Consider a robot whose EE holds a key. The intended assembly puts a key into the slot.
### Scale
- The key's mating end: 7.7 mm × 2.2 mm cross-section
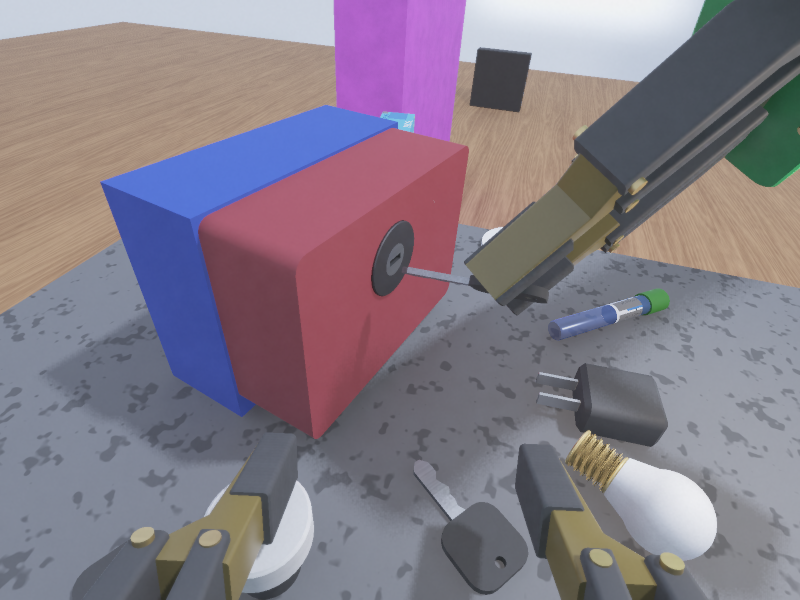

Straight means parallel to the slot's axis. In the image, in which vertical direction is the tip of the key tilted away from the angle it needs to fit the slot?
Down

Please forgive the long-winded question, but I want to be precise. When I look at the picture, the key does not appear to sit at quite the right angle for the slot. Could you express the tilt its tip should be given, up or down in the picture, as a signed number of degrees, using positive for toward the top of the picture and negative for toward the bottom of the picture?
+9.5°

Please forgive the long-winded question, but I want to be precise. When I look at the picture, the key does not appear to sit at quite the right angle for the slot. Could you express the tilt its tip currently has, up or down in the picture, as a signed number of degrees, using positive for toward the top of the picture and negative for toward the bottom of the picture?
-9.5°

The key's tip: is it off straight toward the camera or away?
Toward, by 2.0°.

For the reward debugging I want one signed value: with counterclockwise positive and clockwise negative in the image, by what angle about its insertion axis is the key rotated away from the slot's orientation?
-39.8°

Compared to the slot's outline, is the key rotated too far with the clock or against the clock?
with

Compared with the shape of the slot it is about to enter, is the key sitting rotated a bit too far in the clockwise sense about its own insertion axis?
Yes

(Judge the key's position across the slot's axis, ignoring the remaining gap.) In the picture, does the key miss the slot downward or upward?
It misses downward in the picture.

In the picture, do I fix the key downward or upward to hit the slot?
Fix it upward in the picture.

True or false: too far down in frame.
True

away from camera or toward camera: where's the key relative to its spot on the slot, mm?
toward camera, 11.2 mm

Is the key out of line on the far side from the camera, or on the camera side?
On the camera side, 11.2 mm.
